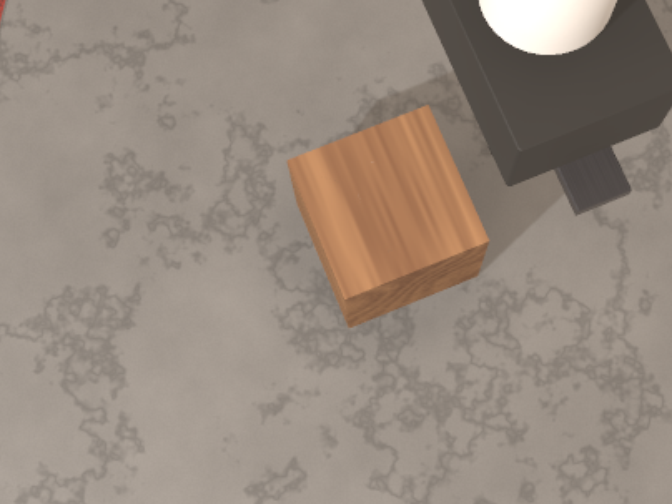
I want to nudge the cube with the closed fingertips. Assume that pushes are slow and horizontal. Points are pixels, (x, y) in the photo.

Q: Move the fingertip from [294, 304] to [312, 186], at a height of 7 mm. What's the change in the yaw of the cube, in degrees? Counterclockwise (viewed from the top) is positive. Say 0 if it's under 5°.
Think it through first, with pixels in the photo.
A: In the photo, it goes mostly up.
The center of mass is at [386, 221]. Projected to the push's height, it's at [386, 235].
The push's line passes left of the center of mass.
Pushing up, left of the center of mass, turns it clockwise.
Answer: -16
